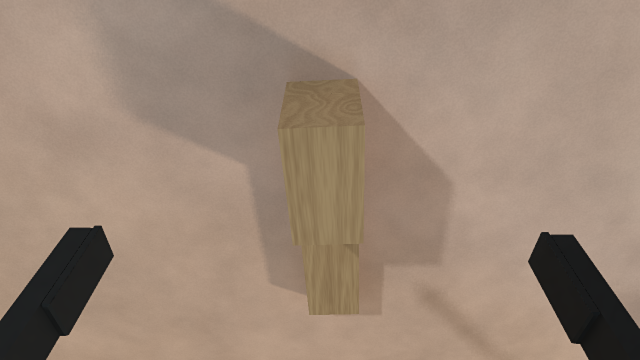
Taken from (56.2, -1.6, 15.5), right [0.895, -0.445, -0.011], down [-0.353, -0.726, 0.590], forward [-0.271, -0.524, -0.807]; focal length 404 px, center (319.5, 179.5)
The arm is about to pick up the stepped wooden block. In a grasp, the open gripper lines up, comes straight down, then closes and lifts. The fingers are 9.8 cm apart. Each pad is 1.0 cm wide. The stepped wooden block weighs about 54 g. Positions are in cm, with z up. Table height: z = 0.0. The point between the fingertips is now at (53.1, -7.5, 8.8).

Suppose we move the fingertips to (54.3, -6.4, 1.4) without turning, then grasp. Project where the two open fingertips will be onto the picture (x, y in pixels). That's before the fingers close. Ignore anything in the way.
(200, 62) and (476, 66)

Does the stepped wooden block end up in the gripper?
No.

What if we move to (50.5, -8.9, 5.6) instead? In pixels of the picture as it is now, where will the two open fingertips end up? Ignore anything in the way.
(119, 222) and (415, 226)

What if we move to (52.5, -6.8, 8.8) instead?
(64, 229) and (497, 235)

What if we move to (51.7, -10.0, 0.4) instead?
(207, 150) and (429, 153)

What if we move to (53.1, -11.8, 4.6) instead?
(241, 233) and (505, 237)
